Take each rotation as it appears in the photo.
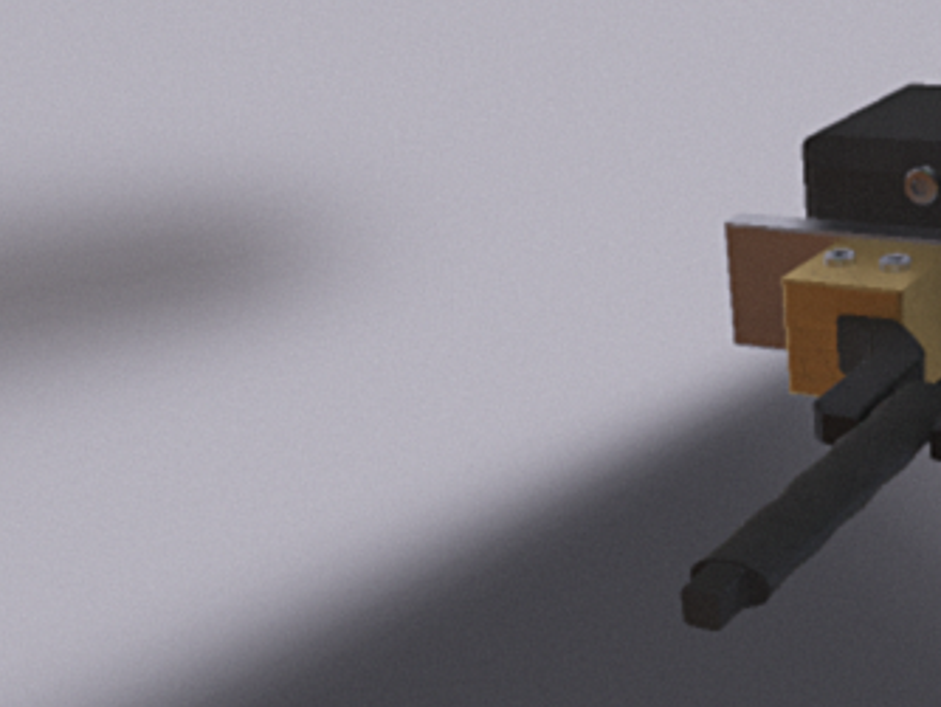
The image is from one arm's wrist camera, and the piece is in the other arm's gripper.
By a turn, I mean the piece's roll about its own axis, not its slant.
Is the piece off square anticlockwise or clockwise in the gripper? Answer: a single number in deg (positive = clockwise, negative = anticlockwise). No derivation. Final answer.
0
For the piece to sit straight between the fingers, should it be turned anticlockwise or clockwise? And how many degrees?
0 degrees
